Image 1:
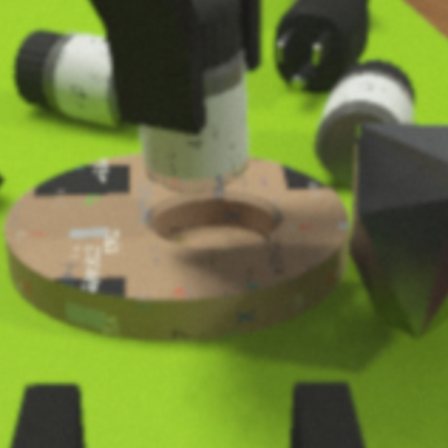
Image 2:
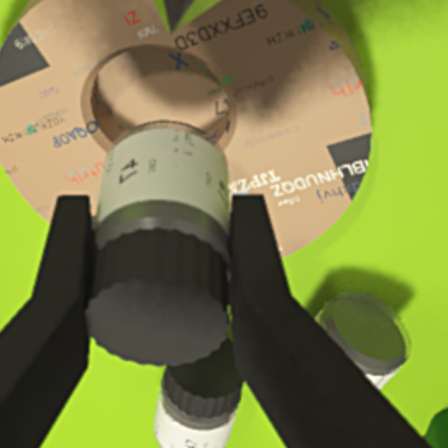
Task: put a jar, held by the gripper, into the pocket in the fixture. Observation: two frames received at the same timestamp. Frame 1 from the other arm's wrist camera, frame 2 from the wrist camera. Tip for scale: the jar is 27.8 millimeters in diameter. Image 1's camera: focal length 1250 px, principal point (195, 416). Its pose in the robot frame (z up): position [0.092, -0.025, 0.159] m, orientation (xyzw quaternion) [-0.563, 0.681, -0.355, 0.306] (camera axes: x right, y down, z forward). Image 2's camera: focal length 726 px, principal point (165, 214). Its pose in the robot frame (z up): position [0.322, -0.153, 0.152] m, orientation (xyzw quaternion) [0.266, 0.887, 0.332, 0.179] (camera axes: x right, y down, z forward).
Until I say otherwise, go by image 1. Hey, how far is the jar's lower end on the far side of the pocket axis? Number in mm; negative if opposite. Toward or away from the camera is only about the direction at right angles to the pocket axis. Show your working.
Image 1: leading end at (196, 170), pocket at (214, 217)
Image 2: leading end at (166, 164), pocket at (157, 114)
Let g be the gap along the axis, d the offset away from image 1's camera, and s the offset to the right in image 1
s ≈ -4.6 mm
In image 1 it looks 12.3 mm out along the axis: 0.91 g + 0.42 d = 12.3
In image 2 it looks 4.7 mm across the axis (right is positive): -0.79 d - 0.62 s = 4.7
Solving: g = 14.6 mm, d = -2.3 mm
Final answer: -2.3
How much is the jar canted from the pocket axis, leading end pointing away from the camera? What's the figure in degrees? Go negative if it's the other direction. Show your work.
If it were straight, the jar would be seen about 67° from end-on
It's seen about 62° from end-on
Its tail end leans 67 - 62 = 5° nearer to the camera, so its leading end points further from the camera
Final answer: +5
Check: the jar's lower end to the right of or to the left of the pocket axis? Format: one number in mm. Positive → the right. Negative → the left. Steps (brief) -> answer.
Leading end at (196, 170), pocket at (214, 217)
Gap along the axis ≈ 14.7 mm
Pushed straight in, it lands at (197, 221)
Its miss has a component of 16.7 px to the left
Scale that way ≈ 3.66 px/mm
Offset = 16.7 / 3.66 = 4.6 mm
Final answer: -4.6
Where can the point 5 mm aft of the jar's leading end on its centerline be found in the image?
(195, 153)
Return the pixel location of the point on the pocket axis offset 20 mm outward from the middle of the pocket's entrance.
(213, 148)
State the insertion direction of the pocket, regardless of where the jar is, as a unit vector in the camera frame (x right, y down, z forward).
[0.02, 0.83, 0.56]
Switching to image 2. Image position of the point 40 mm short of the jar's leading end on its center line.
(157, 302)
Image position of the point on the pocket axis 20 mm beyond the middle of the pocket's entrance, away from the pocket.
(144, 167)
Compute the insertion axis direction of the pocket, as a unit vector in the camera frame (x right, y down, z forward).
[0.14, -0.68, 0.71]
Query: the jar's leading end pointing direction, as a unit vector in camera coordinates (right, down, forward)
[0.04, -0.69, 0.72]
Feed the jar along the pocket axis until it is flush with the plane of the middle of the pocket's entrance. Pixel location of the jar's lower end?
(175, 125)
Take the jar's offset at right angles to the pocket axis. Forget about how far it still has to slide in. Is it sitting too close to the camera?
No
